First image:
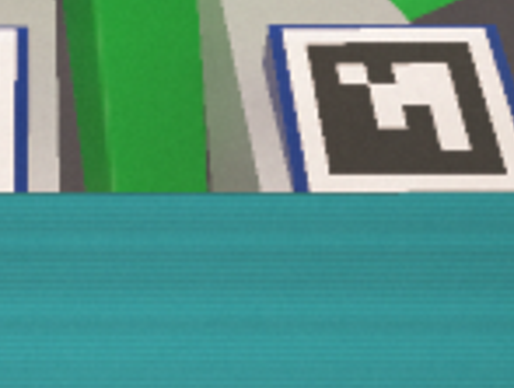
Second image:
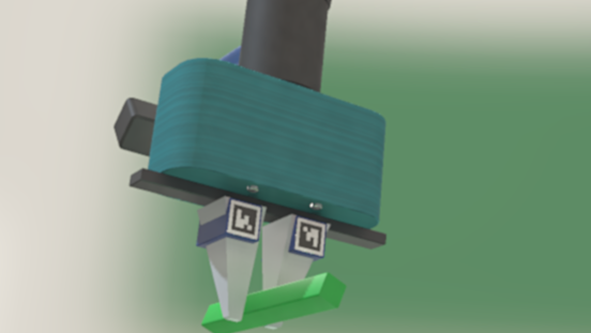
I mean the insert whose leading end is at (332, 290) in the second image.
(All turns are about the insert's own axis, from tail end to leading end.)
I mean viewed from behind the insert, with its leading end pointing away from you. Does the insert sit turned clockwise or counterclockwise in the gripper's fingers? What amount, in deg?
19° counterclockwise
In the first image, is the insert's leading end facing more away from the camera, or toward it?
away
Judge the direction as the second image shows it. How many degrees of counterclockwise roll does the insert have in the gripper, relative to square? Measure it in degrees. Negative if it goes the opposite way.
-19
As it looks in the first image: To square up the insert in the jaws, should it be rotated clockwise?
yes
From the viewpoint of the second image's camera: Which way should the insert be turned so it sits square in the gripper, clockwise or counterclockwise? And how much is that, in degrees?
19° counterclockwise
